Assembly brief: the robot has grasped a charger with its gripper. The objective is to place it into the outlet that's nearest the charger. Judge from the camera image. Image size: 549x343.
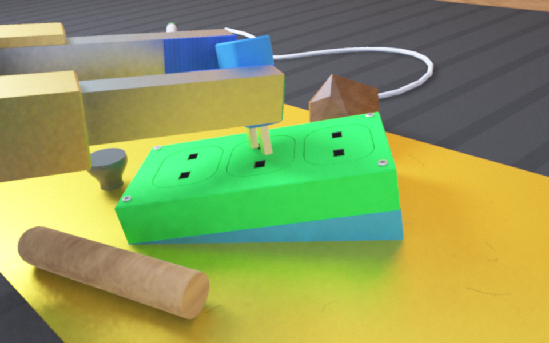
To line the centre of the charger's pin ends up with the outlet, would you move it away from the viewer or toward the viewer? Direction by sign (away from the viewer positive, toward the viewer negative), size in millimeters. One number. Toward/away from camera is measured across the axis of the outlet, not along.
1.2
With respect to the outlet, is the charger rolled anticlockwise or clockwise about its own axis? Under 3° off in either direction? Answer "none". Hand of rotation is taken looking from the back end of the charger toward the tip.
anticlockwise
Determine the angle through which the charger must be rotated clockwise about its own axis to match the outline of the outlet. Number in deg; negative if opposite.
26
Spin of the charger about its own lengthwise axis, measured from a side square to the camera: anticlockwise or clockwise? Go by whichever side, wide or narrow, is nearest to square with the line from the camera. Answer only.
anticlockwise
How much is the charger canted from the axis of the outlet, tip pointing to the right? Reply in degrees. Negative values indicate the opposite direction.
-3
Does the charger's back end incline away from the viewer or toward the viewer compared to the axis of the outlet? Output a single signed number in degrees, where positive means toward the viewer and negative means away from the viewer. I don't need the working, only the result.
-12
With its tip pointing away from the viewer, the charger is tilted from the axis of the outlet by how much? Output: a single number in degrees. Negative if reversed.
-12
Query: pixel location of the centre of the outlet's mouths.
[261, 154]
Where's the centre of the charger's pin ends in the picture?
[260, 150]
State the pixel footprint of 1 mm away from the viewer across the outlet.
0.8
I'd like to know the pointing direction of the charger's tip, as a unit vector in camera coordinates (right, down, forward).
[0.17, 0.95, 0.26]
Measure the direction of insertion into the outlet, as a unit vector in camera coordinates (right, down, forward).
[0.20, 0.87, 0.46]
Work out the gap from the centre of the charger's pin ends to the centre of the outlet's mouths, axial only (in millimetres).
2.9 mm
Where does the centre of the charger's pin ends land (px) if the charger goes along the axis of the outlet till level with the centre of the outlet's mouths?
[261, 155]
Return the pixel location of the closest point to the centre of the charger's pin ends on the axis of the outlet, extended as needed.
[260, 149]
